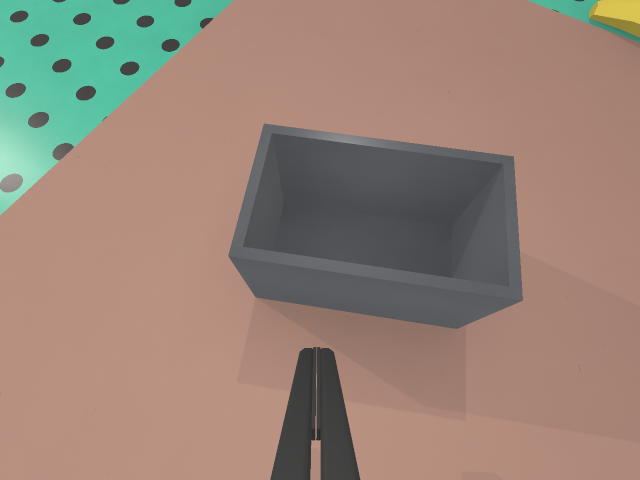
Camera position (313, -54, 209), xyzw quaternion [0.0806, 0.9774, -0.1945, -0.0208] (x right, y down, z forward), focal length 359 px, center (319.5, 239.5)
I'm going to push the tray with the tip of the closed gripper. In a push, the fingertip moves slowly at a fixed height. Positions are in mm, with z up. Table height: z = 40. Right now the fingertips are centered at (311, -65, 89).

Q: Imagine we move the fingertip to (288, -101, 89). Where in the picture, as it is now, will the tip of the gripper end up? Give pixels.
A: (365, 238)

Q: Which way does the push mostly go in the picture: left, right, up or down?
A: up

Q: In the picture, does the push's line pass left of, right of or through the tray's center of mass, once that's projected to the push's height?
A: Through it

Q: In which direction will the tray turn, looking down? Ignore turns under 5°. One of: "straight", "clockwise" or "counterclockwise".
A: straight

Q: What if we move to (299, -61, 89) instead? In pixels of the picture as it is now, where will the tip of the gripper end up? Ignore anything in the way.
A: (357, 358)
